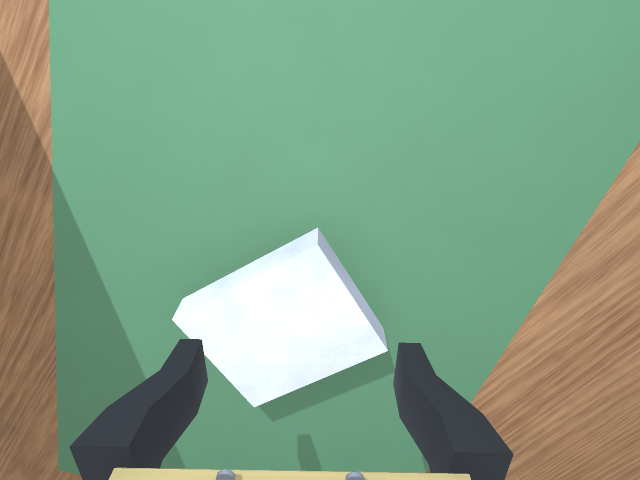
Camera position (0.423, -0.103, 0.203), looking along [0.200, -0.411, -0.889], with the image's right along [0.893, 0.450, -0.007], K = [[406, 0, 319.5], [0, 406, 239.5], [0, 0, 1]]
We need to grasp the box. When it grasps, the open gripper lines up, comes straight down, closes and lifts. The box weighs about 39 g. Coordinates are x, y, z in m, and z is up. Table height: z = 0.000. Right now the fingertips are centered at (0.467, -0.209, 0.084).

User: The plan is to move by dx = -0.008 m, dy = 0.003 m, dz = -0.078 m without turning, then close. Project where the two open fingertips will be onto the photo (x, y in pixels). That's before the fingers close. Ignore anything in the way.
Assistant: (229, 249) and (363, 252)

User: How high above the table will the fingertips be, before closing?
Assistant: 0.006 m

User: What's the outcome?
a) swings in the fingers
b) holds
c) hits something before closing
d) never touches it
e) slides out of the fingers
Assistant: e
